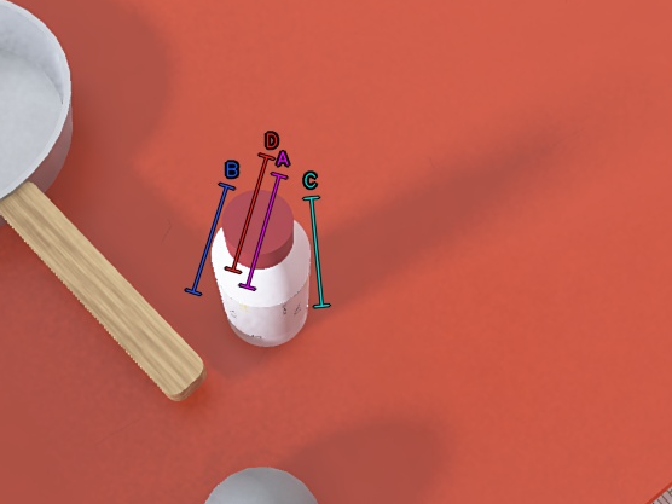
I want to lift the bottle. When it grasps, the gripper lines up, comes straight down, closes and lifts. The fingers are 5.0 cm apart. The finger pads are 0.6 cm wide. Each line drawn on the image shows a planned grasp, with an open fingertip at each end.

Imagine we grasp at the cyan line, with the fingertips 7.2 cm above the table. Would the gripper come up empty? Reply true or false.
true
